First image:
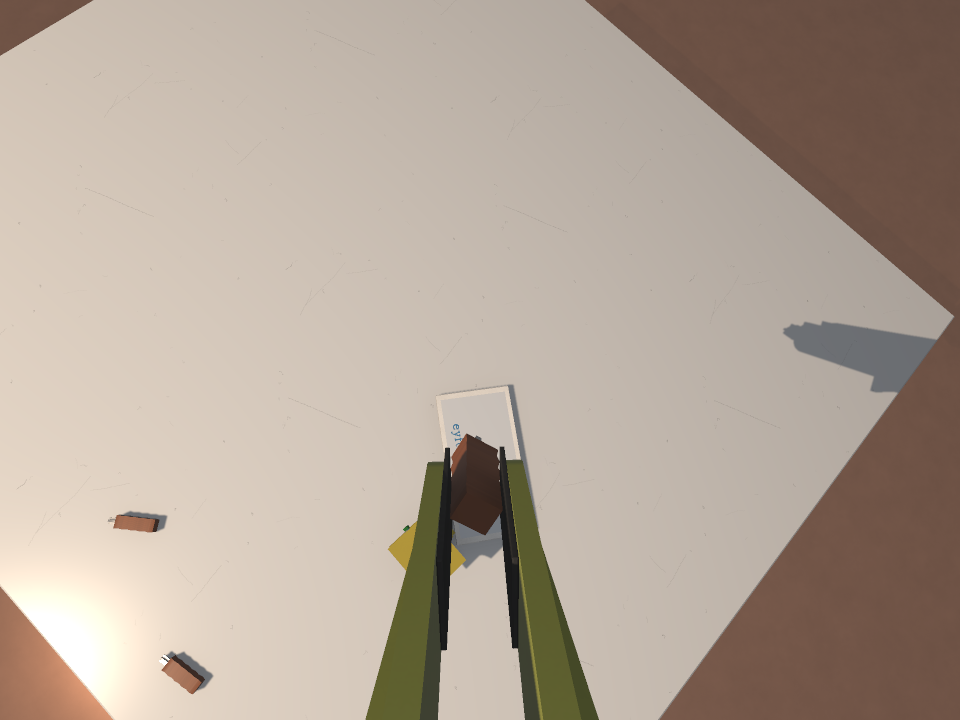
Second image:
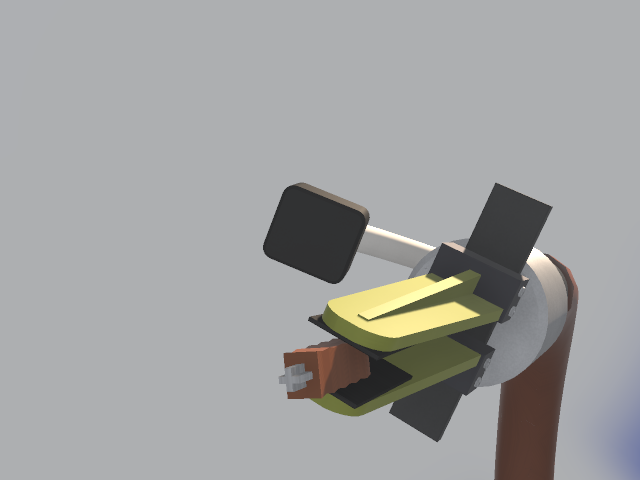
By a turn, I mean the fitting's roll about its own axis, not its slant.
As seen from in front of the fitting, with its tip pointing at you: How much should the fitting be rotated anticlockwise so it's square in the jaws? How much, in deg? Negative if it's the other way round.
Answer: -32
